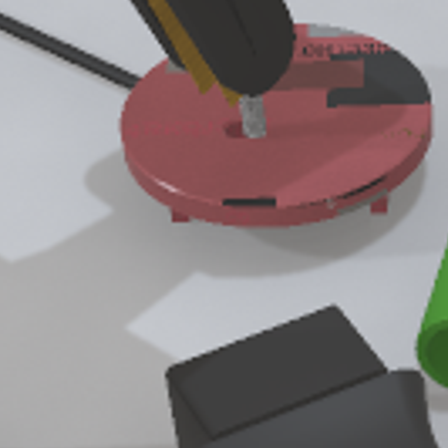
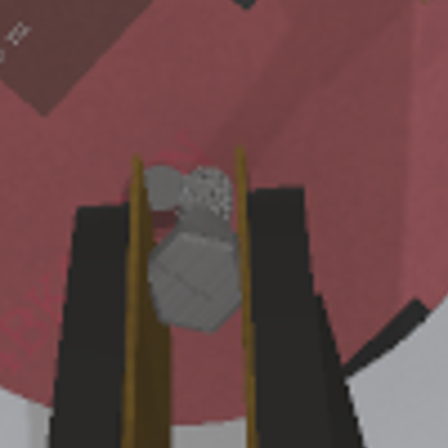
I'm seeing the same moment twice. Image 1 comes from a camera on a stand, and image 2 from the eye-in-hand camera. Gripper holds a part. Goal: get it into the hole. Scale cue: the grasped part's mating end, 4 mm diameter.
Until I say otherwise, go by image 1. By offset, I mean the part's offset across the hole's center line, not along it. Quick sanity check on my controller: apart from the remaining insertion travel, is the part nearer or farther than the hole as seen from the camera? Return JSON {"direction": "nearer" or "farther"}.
{"direction": "nearer"}
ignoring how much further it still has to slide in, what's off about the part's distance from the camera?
it's too close
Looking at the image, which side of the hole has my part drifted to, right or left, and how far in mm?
Right, 3 mm
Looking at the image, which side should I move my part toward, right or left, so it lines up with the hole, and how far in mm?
Left, 3 mm
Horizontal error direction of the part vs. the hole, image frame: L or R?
R
